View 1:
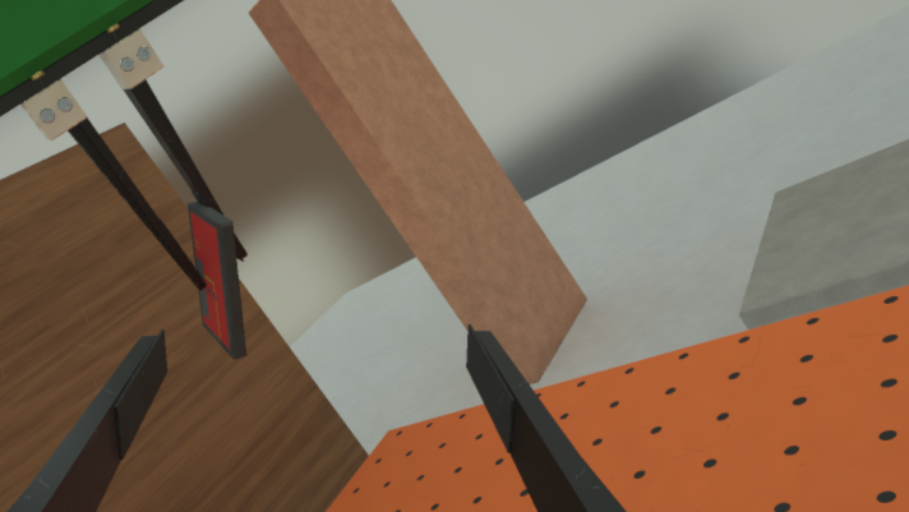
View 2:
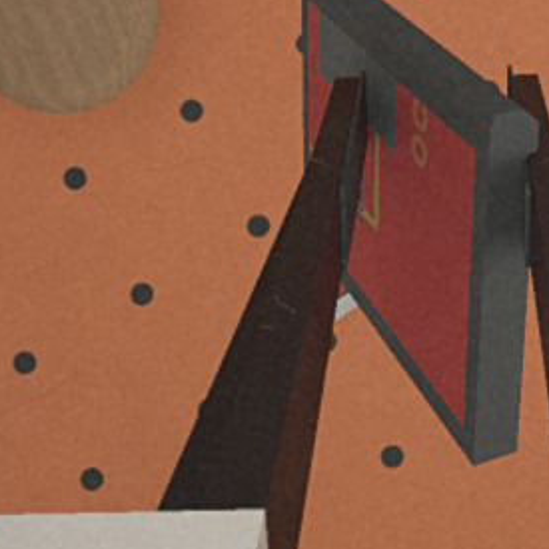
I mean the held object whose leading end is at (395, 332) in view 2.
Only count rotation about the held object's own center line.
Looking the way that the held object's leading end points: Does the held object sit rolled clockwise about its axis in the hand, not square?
No
